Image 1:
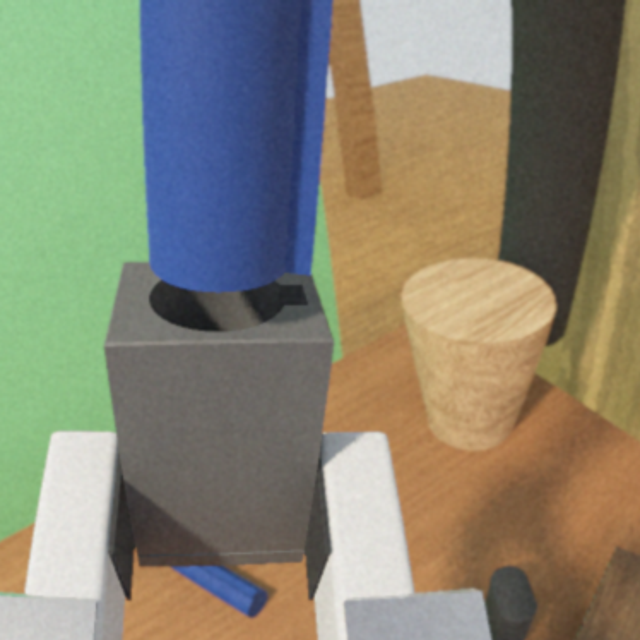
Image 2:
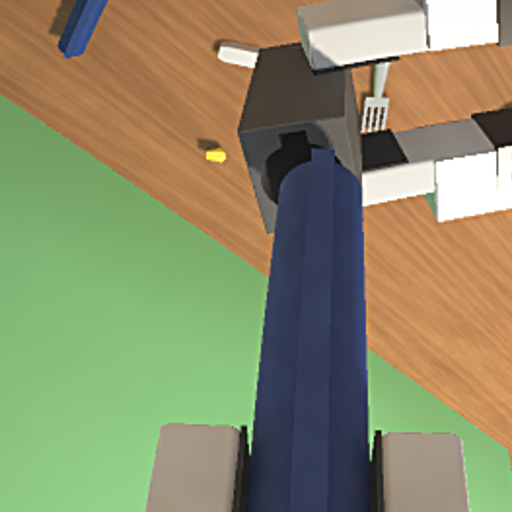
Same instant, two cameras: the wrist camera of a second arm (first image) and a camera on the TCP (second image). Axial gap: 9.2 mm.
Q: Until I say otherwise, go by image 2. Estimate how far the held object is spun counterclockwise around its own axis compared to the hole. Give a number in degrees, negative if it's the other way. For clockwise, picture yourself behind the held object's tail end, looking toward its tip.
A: -12
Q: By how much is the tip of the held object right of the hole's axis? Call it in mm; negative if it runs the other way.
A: 4.9
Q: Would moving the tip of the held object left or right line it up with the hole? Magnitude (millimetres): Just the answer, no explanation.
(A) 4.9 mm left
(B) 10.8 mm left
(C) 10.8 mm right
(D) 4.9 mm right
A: A
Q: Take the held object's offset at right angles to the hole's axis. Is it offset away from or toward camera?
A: Toward
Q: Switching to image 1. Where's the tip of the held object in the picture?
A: x=219, y=258
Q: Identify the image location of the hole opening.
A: x=217, y=295
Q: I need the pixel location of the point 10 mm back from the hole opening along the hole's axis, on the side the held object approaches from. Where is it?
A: x=217, y=240
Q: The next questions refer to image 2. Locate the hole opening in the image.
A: x=303, y=178
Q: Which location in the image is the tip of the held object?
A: x=320, y=195
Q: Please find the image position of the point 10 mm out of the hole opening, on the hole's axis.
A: x=301, y=200
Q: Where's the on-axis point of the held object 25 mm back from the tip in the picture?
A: x=317, y=257
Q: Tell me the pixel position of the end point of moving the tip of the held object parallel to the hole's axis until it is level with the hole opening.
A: x=321, y=175
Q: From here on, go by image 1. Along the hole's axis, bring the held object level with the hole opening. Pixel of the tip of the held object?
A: x=219, y=310
